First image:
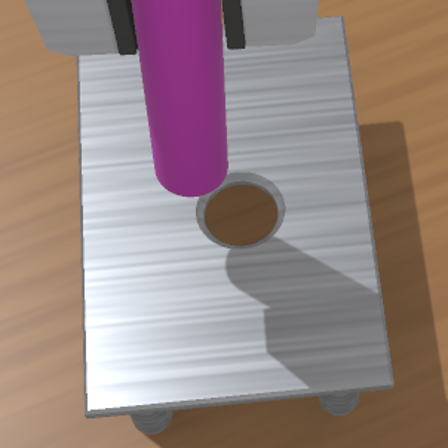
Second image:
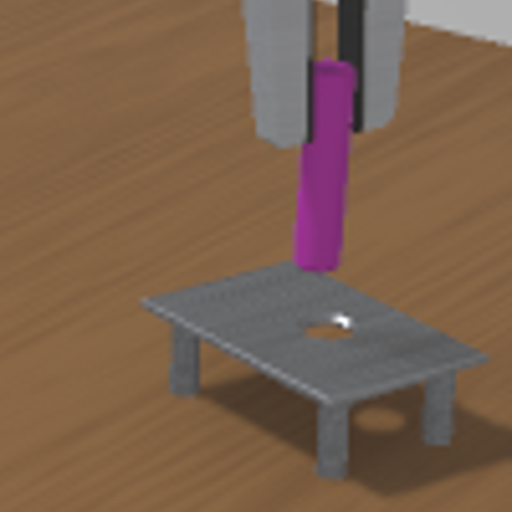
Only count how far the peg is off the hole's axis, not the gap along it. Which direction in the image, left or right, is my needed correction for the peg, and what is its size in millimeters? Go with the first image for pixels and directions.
Right, 4.6 mm
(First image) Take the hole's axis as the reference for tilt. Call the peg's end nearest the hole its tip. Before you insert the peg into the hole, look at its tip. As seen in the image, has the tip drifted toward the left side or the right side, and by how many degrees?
The left side, 3 degrees
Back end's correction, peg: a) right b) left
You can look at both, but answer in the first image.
b
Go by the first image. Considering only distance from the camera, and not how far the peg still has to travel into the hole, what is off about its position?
It is too close to the camera
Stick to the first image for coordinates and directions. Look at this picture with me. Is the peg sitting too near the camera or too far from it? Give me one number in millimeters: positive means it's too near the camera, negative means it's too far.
+1.3 mm
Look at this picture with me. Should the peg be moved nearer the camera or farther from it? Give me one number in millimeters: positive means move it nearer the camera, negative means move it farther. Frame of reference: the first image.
-1.3 mm
